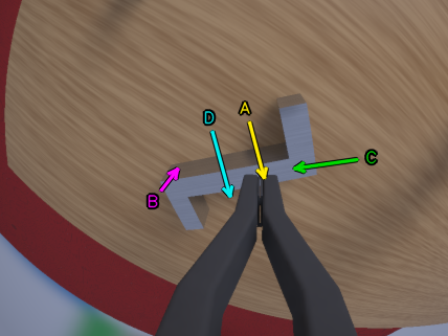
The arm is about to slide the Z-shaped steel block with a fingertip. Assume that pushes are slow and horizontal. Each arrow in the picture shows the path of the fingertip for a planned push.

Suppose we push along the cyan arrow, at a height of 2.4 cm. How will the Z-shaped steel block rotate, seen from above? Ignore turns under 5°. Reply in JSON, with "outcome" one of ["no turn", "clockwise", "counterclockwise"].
{"outcome": "counterclockwise"}
